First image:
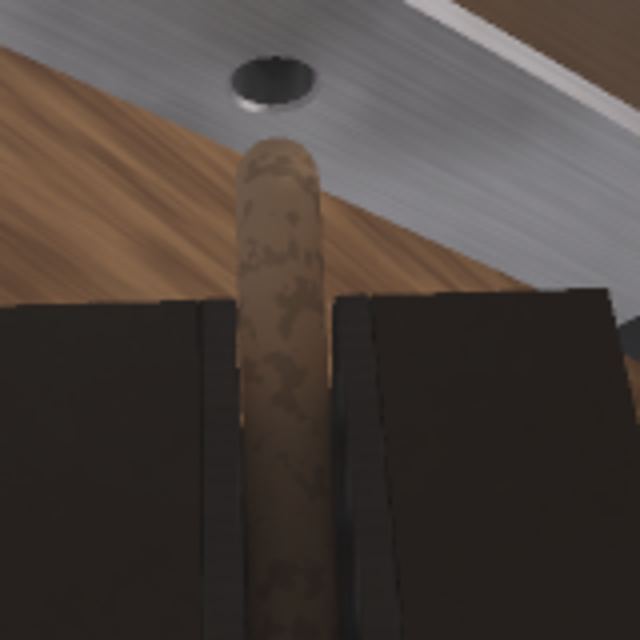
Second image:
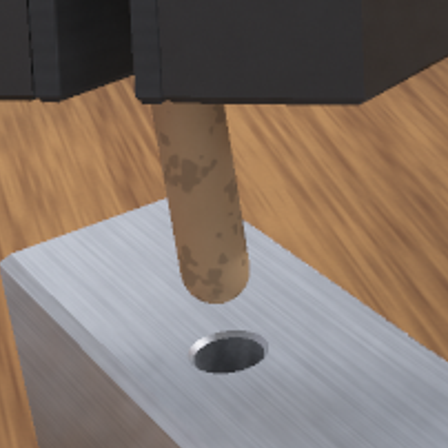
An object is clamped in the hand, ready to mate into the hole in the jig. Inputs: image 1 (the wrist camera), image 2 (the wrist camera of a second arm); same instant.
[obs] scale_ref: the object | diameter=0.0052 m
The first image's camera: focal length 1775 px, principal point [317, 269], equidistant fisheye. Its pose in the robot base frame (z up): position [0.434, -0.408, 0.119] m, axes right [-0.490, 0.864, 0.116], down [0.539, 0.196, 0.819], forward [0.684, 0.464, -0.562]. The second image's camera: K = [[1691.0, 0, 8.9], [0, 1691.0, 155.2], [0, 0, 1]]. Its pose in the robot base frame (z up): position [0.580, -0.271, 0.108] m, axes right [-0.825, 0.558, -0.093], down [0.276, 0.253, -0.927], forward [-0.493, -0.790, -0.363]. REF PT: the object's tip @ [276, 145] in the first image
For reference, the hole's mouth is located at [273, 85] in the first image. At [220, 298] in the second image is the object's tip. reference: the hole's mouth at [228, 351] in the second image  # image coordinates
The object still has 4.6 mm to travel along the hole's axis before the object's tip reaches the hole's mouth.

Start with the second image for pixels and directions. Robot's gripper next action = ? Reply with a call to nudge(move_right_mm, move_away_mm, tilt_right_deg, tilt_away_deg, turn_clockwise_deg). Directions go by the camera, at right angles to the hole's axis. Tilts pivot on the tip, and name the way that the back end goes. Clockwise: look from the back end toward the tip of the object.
nudge(0.0, 0.0, 0, 0, 0)

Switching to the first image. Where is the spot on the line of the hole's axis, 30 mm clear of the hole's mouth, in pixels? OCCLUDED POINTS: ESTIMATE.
[291, 523]

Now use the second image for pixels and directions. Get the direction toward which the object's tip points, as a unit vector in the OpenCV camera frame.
[0.19, 0.90, 0.39]

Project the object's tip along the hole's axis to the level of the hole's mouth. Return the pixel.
[228, 351]

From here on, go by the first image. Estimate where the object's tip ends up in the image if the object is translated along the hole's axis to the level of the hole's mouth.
[273, 85]
